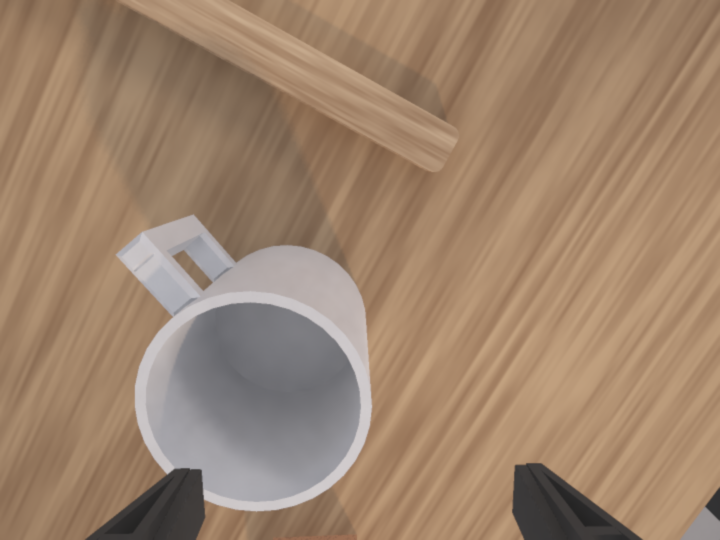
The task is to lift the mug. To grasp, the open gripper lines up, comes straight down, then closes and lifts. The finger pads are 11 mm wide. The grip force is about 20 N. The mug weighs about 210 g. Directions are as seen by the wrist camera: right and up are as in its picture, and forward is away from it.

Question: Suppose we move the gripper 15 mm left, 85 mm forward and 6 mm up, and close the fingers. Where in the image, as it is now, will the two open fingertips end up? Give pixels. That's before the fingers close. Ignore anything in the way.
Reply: [230, 377] and [402, 375]

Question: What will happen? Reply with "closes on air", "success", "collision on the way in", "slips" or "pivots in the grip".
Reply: success
